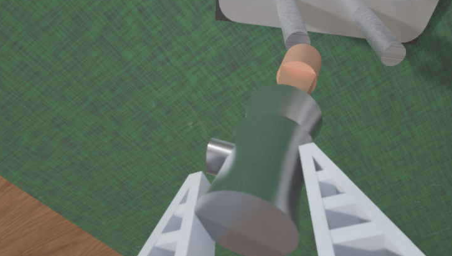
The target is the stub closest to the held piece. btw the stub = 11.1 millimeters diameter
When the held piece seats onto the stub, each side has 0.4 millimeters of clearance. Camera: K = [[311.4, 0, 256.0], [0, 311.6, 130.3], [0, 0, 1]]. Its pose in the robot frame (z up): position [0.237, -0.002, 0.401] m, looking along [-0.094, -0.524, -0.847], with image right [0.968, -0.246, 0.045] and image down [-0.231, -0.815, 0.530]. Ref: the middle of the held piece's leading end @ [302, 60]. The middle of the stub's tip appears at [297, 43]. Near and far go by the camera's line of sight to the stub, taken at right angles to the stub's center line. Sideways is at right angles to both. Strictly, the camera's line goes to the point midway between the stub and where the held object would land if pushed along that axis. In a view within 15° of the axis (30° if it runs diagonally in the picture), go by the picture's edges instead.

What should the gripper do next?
Swing the held piece's back end 16 degrees right and 6 degrees away from the camera, pivoting on its leading end. Move the held piece 0.002 m towards the camera. Then guide it straight on.
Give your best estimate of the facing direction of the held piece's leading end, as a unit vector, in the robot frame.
[0.33, 0.05, -0.94]
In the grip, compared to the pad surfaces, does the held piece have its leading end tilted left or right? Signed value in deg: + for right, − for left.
+16
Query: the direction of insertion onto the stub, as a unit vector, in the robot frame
[0.05, 0.13, -0.99]
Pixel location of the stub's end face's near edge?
[294, 32]
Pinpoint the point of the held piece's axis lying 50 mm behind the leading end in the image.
[276, 136]
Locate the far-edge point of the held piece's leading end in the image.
[307, 77]
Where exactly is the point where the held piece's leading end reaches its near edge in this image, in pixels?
[298, 43]
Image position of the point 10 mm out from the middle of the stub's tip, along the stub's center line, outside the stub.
[300, 54]
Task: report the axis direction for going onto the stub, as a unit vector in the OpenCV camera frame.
[-0.03, -0.64, 0.77]
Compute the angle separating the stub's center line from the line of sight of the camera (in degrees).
26 degrees
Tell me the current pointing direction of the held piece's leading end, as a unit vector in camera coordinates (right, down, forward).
[0.27, -0.62, 0.74]
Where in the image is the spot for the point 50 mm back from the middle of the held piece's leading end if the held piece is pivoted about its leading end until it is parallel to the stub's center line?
[326, 141]
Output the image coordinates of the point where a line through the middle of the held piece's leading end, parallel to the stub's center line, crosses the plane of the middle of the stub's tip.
[298, 47]
